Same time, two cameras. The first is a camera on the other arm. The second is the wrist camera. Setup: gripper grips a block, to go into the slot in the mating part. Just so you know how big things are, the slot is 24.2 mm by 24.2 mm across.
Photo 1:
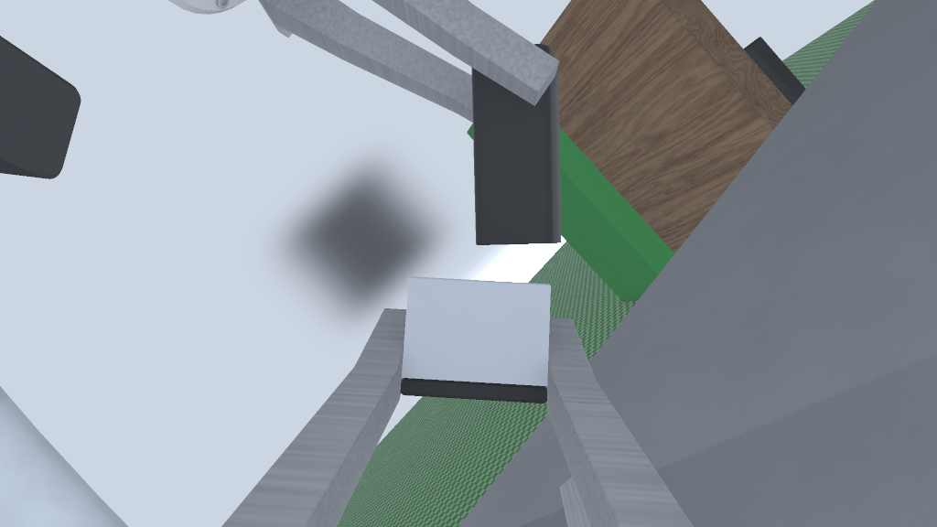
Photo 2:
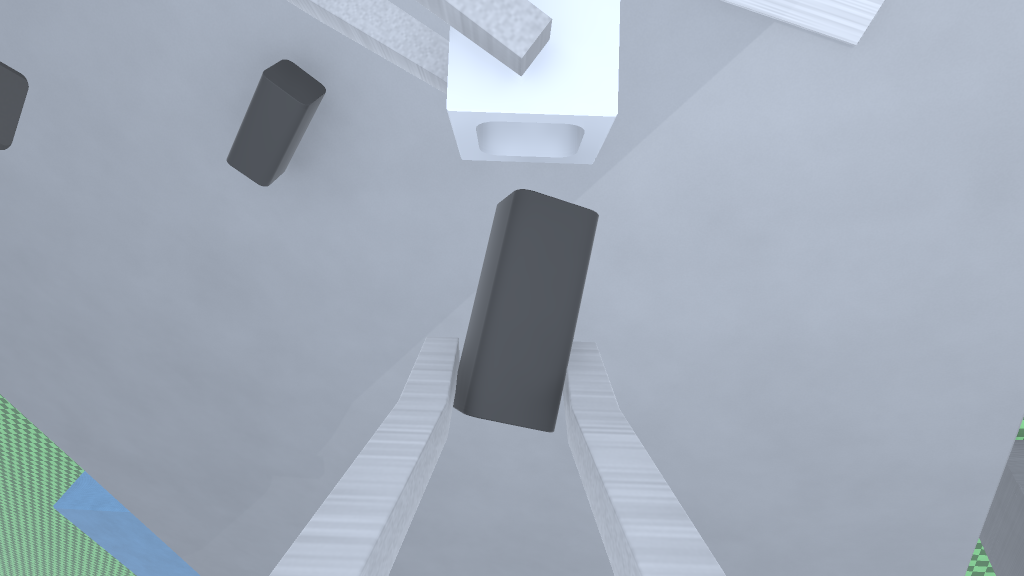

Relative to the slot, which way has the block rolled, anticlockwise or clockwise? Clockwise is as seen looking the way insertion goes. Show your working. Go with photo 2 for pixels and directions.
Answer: Across its tip, its midline runs from [505, 196] to [585, 222]
Matched to the slot, that would run from [503, 200] to [589, 219]
So it's rolled about 17° clockwise
Answer: Clockwise

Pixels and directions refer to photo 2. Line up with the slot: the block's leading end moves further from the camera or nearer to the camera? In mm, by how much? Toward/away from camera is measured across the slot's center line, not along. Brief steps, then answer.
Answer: Photo 2: tip at [546, 209], slot at [529, 141]
Photo 1: tip at [519, 244], slot at [479, 287]
Let g be the gap along the axis, d the offset away from photo 2's camera, and s the offset to the right in photo 2
s ≈ 4.7 mm
In photo 2 it looks 16.7 mm out along the axis: 0.95 g + 0.32 d - 0.01 s = 16.7
In photo 1 it looks 11.2 mm across the axis (right is positive): 1.0 d - 0.04 s = 11.2
Solving: g = 13.8 mm, d = 11.4 mm
Answer: 11.4 mm nearer

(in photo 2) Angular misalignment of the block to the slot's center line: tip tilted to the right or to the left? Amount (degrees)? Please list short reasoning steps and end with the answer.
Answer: Tip at [546, 209]
50 mm back along its center line: [502, 407]
If it were straight, that would be at [540, 410]
The difference has a component of 37.5 px to the left
At about 4.12 px/mm, that's 37.5 / 4.12 = 9.1 mm
Its tail end leans asin(9.1 / 50) = 10° that way, so its tip points to the right
Answer: 10° right

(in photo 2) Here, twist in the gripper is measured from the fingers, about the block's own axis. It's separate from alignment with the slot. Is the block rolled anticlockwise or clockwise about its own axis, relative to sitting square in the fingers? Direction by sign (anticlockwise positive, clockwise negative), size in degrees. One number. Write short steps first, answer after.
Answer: Across its tip, its midline runs from [505, 196] to [585, 222]
Square in the fingers, that would run from [503, 200] to [589, 219]
So it's rolled about 18° clockwise
Answer: -18

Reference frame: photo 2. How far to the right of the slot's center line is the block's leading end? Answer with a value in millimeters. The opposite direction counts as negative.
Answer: 4.7

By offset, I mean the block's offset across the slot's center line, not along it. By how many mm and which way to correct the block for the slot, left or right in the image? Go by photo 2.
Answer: 4.7 mm left

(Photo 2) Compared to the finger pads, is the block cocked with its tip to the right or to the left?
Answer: Right

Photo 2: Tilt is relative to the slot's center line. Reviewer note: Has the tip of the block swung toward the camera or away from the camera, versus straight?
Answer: The tip has swung 5° away from the camera.

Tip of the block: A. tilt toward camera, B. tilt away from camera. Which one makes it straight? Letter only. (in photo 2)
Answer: A
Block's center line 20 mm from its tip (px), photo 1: [518, 175]
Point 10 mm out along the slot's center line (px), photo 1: [481, 251]
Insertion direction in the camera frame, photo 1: [-0.06, 0.99, -0.14]
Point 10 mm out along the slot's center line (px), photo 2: [527, 183]
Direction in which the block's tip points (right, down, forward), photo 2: [0.22, -0.96, 0.15]
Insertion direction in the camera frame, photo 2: [0.03, -1.00, 0.07]
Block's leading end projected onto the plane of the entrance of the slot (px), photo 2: [548, 156]
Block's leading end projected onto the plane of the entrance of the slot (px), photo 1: [517, 291]
